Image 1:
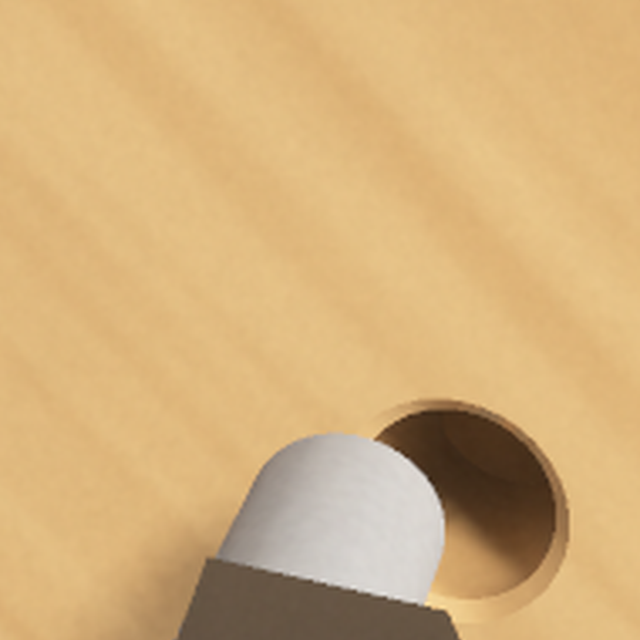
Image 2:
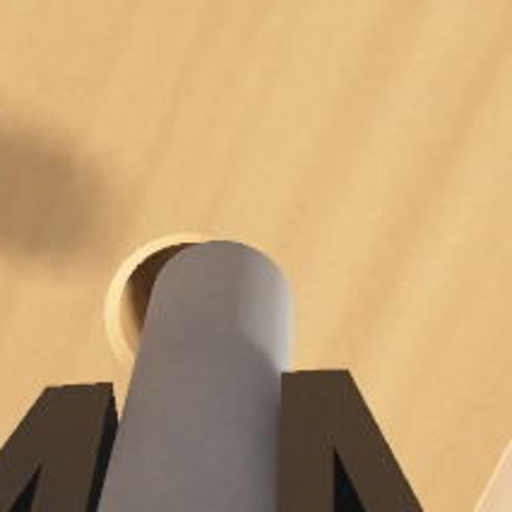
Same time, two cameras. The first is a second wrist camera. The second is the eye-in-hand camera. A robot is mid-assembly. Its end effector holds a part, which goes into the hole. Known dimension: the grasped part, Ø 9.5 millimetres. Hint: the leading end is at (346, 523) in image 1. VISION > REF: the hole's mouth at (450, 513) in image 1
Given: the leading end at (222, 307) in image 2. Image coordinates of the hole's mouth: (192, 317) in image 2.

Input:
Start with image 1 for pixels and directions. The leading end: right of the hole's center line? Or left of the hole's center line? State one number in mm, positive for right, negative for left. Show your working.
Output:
Leading end at (346, 523), hole at (450, 513)
Gap along the axis ≈ 9.8 mm
Pushed straight in, it lands at (404, 442)
Its miss has a component of 43.7 px left
Scale that way ≈ 19.1 px/mm
Offset = 43.7 / 19.1 = 2.3 mm
Final answer: -2.3
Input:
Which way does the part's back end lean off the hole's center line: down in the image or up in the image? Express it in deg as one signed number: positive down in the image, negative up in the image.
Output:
+3
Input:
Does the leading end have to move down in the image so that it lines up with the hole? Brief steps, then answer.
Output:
Leading end at (346, 523), hole at (450, 513)
Gap along the axis ≈ 9.8 mm
Pushed straight in, it lands at (404, 442)
Its miss has a component of 67.4 px up in the image
Scale that way ≈ 18.06 px/mm
Offset = 67.4 / 18.06 = 3.7 mm
Final answer: yes
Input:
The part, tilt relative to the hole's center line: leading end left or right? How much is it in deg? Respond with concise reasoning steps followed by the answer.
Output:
Leading end at (346, 523)
10 mm back along its center line: (299, 633)
If it were straight, that would be at (277, 619)
The difference has a component of 21.1 px right
At about 21.98 px/mm, that's 21.1 / 21.98 = 1.0 mm
Its back end leans asin(1.0 / 10) = 6° that way, so its leading end points left
Final answer: left, 6°
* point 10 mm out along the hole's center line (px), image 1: (394, 601)
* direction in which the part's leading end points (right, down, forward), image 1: [0.13, -0.54, 0.83]
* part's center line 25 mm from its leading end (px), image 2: (196, 481)
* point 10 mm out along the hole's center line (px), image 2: (184, 358)
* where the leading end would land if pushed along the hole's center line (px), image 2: (227, 270)
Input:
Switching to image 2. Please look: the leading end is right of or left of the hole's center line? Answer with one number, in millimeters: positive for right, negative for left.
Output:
+1.9
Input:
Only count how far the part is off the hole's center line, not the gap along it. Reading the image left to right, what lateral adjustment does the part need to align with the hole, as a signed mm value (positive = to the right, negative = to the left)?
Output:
-1.9 mm
